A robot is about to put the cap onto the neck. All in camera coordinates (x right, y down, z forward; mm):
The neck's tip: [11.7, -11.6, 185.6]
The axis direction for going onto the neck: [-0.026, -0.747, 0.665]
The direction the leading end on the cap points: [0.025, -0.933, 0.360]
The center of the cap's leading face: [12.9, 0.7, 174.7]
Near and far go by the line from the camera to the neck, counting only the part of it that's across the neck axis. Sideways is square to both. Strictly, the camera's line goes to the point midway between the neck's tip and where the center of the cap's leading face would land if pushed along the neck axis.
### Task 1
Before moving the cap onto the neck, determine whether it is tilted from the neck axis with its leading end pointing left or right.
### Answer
Right
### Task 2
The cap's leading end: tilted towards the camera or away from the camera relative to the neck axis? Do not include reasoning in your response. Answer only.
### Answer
Towards
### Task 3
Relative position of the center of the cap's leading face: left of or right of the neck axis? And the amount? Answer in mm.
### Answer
Right, 0.7 mm
